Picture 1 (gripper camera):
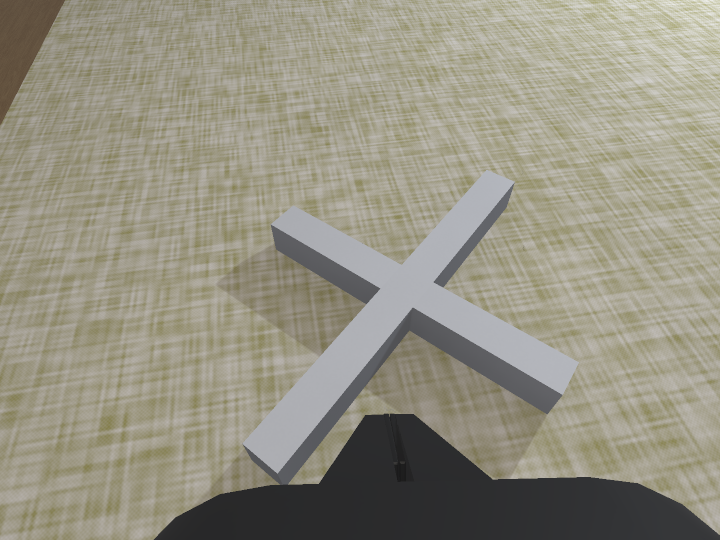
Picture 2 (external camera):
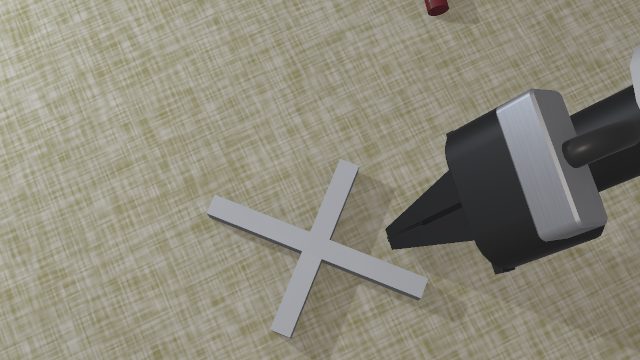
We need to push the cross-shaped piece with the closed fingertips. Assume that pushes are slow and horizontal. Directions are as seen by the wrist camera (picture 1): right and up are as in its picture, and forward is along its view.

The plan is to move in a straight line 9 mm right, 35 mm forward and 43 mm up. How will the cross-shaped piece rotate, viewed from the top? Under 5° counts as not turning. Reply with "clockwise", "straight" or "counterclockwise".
straight

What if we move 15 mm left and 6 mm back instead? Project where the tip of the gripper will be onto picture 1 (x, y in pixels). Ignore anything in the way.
[341, 440]
